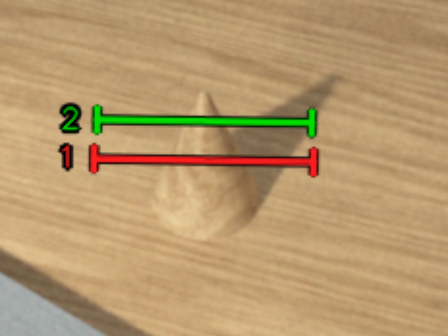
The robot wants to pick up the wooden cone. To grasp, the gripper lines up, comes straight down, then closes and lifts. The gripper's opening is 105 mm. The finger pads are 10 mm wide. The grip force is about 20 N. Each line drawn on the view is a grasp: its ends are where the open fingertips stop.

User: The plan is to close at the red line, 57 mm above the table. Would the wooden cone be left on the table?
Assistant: Yes
